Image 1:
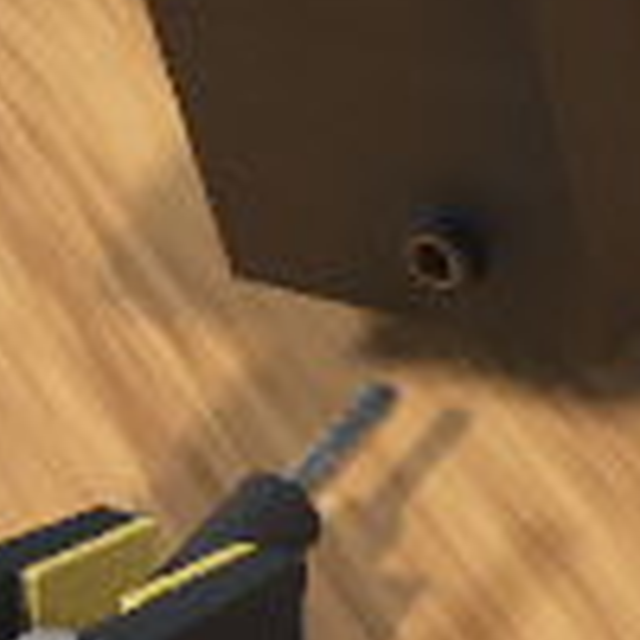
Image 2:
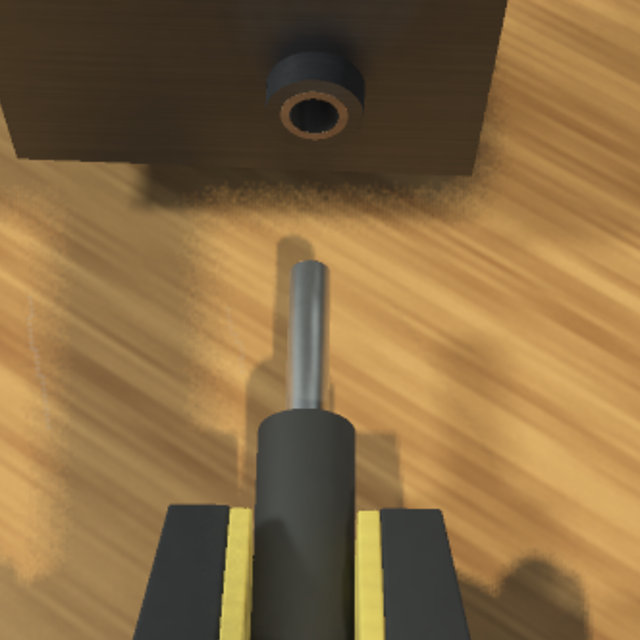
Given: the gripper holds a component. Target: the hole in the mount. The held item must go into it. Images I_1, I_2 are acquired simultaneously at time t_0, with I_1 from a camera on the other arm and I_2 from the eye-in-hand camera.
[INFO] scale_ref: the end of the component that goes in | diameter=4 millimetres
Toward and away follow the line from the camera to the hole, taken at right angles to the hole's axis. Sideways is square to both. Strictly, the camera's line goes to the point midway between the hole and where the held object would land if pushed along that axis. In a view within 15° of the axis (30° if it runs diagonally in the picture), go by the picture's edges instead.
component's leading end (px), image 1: [387, 394]
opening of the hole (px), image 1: [432, 262]
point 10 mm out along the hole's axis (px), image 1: [374, 322]
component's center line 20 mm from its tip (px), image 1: [268, 522]
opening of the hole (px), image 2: [314, 116]
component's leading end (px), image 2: [310, 268]
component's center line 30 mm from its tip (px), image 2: [303, 553]
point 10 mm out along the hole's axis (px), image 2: [309, 204]
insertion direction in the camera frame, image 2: [0.06, -0.93, 0.35]
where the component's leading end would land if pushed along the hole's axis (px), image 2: [315, 171]
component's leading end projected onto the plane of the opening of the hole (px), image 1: [451, 325]

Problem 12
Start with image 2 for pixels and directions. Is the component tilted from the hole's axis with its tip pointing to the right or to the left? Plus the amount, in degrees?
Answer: left, 2°

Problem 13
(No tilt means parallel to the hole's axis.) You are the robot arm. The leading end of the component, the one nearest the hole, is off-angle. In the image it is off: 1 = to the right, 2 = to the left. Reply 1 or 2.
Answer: 2

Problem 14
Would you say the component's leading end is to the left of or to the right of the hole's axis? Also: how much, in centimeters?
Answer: right, 0.04 cm

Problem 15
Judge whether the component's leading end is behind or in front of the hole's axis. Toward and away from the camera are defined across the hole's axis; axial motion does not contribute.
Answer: behind

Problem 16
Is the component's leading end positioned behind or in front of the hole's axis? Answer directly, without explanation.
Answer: behind
